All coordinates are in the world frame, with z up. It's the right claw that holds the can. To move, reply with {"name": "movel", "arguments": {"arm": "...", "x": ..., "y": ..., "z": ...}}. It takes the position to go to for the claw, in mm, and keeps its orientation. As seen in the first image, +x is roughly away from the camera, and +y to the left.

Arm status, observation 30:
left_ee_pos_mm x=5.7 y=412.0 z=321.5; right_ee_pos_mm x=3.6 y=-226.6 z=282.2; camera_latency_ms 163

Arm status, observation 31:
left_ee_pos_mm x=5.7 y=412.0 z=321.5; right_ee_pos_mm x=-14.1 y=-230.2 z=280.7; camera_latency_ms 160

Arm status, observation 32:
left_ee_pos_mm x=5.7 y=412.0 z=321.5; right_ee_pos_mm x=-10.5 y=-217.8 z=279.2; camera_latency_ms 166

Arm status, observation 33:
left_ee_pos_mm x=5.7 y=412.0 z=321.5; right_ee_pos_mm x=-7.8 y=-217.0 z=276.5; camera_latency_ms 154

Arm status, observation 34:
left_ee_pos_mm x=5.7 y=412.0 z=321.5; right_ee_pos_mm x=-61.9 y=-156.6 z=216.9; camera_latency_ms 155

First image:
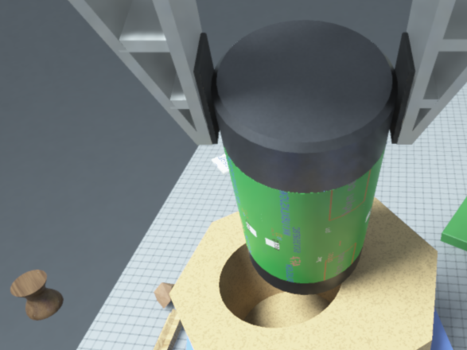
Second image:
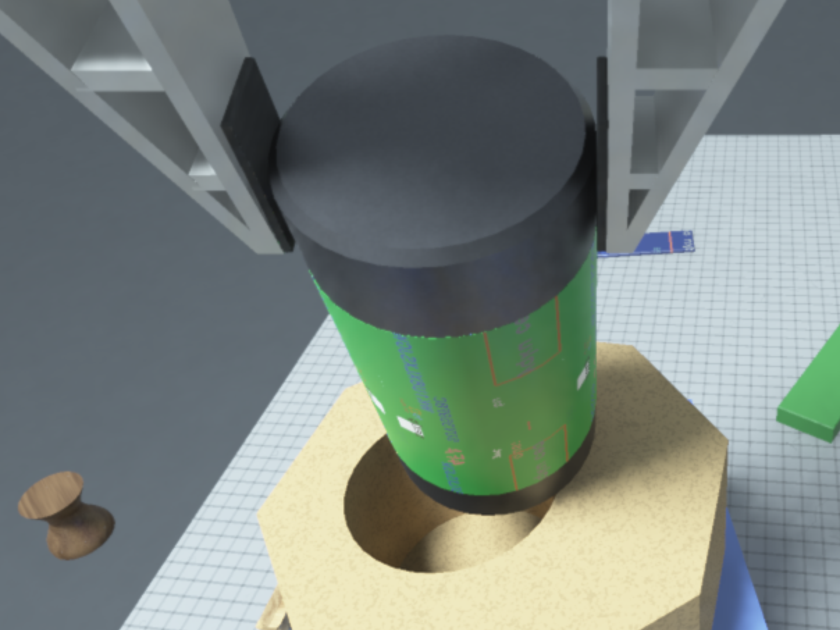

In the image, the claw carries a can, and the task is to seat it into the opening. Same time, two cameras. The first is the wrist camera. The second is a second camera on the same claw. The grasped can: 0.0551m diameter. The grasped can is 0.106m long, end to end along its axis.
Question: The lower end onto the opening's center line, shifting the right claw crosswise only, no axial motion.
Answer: {"name": "movel", "arguments": {"arm": "right", "x": -74.4, "y": -144.3, "z": 216.9}}
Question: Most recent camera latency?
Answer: 155 ms
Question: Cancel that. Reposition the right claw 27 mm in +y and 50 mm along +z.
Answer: {"name": "movel", "arguments": {"arm": "right", "x": -61.9, "y": -129.6, "z": 266.9}}
